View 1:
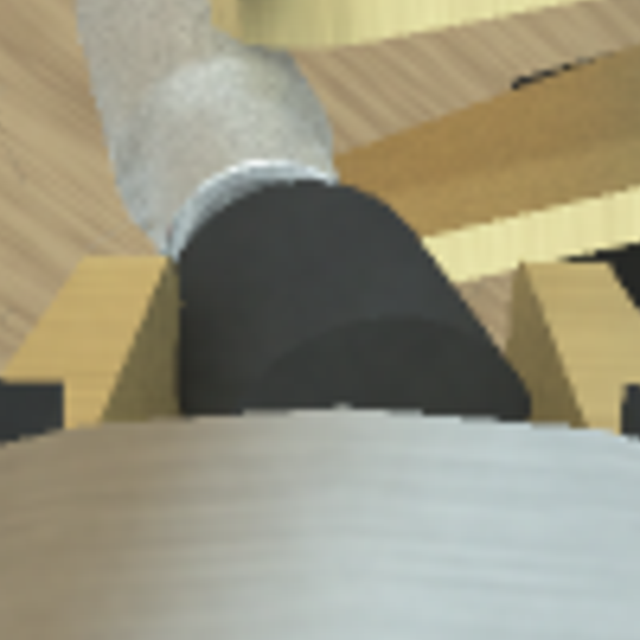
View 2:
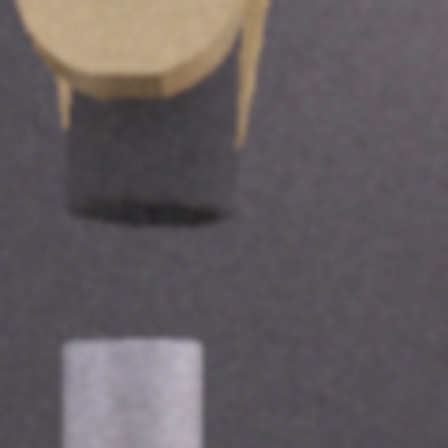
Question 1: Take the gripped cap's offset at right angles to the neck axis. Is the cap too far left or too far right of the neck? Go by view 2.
right

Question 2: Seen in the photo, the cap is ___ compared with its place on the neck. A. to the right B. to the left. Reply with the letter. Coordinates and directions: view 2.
A

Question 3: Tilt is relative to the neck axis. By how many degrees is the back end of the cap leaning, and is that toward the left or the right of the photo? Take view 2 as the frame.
3°, toward the right.
